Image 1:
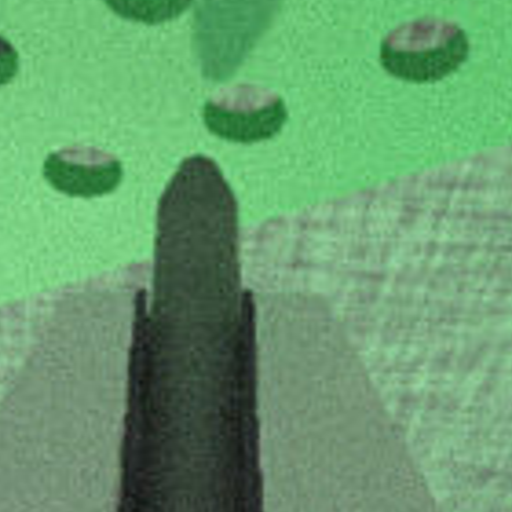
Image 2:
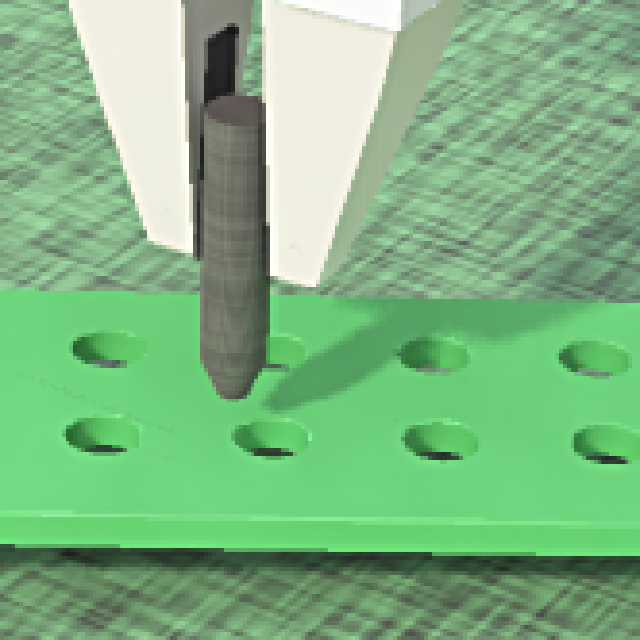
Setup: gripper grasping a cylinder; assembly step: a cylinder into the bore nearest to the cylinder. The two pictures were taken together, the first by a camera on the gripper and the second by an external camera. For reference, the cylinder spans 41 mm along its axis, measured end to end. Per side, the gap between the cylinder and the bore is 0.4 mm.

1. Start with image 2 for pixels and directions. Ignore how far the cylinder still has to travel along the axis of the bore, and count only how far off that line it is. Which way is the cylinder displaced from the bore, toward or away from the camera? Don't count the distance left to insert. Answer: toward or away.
away
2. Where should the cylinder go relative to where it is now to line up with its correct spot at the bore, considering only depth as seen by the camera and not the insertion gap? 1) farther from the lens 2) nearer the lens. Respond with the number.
2
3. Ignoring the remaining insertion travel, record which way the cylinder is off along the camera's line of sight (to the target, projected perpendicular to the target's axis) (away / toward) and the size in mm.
Away, 1.0 mm
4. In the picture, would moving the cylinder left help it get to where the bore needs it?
No
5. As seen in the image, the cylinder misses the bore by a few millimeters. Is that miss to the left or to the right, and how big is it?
To the left, 5.3 mm
